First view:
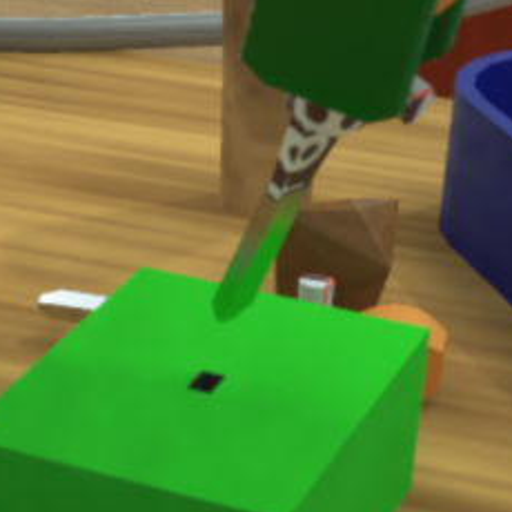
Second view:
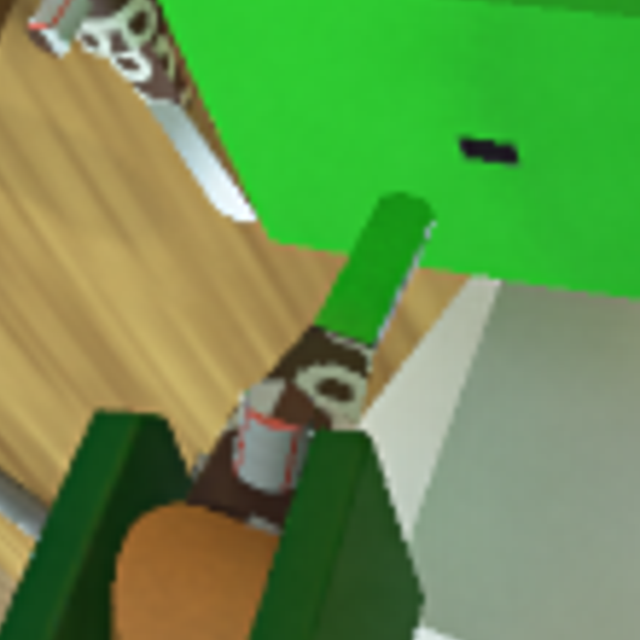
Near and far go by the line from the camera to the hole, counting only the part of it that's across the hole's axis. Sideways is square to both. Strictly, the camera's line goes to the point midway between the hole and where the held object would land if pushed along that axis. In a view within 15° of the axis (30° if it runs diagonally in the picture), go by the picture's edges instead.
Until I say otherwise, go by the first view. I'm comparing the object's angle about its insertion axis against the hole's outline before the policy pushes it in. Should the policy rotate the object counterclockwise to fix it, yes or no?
Yes.

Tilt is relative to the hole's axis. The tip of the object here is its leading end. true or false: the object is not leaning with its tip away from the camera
false

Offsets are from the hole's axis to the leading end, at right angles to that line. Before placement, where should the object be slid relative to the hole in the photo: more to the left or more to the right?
It should be slid more to the left.

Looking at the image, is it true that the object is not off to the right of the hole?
No

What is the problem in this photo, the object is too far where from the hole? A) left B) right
B

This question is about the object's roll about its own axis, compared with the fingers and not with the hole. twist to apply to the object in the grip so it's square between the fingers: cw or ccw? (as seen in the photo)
ccw

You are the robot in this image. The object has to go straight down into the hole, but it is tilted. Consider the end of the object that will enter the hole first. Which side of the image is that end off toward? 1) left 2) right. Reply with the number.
1

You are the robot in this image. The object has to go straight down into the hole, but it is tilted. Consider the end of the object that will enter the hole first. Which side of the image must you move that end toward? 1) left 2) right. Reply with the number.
2

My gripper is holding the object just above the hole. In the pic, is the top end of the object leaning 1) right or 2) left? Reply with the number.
1

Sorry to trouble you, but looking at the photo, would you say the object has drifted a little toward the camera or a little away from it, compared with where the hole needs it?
away

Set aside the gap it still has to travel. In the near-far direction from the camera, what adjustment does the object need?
Move it nearer the camera.

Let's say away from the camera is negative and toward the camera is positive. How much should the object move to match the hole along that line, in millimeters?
+3.8 mm
